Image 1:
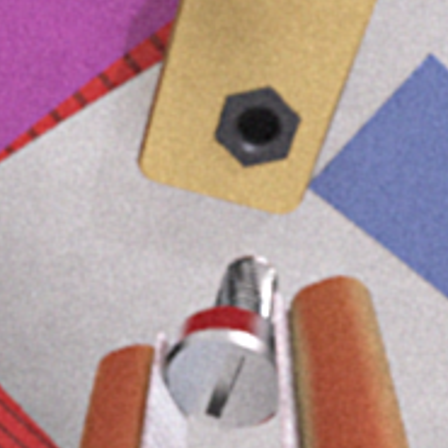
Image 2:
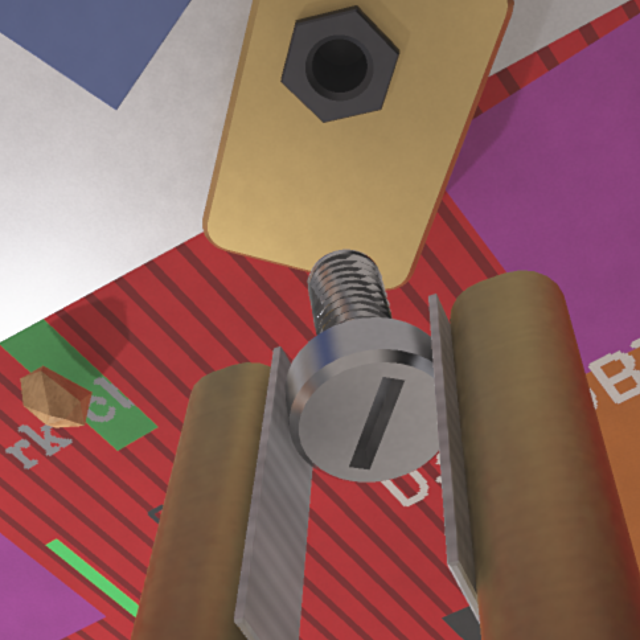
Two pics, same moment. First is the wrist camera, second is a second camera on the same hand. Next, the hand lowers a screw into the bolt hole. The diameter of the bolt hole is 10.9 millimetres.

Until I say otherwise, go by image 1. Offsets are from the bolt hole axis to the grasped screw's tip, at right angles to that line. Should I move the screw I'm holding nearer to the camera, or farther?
I should move it farther.
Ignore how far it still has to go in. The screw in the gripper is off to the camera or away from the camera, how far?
To the camera, 0.8 mm.
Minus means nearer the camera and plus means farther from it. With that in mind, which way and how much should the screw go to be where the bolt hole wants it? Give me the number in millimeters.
+0.8 mm
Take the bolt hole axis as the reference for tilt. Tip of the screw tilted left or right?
Right
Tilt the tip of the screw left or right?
Left
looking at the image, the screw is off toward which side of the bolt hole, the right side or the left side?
the left side
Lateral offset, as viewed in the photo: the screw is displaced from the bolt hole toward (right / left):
Left
